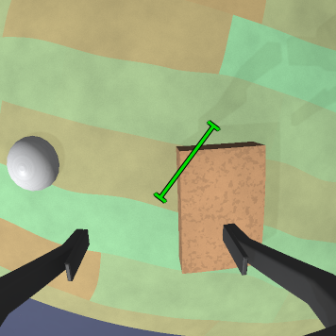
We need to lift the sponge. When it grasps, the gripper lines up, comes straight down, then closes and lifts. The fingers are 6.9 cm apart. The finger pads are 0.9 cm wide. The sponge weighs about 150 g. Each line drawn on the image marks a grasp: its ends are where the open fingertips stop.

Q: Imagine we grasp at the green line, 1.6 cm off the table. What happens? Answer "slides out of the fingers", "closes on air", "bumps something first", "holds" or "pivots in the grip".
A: slides out of the fingers
